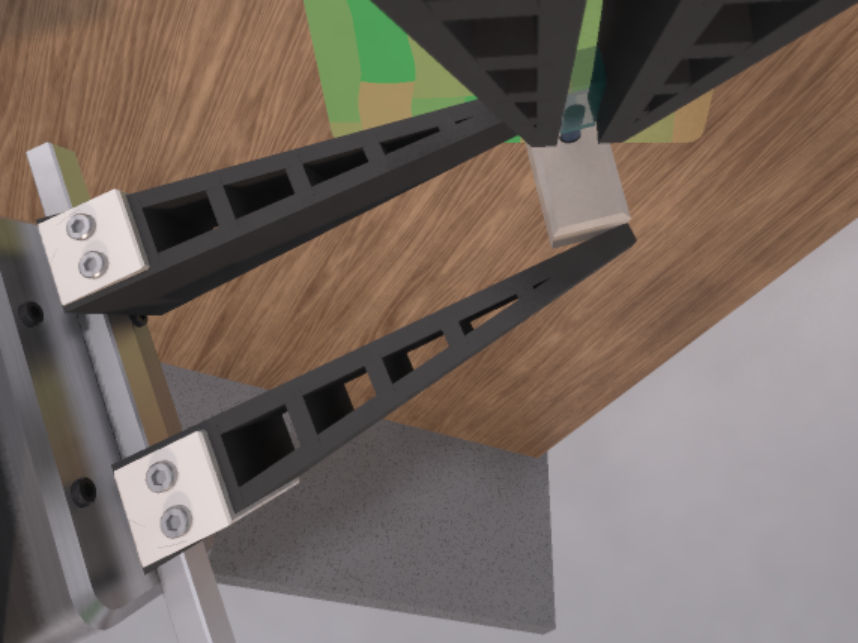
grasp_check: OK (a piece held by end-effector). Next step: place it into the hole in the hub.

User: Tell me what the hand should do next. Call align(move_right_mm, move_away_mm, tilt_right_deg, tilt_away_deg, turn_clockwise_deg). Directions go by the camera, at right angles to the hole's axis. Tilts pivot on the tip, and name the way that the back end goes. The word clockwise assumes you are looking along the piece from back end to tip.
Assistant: align(-0.1, -0.1, 0, 0, 0)

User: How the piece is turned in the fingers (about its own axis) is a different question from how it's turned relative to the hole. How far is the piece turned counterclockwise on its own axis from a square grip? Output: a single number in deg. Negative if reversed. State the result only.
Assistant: 11
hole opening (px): (570, 136)
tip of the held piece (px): (570, 135)
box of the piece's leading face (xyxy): [561, 129, 580, 141]
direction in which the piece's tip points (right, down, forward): [0.04, 0.23, 0.97]
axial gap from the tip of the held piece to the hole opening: 0.2 mm
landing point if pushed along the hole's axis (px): (570, 135)
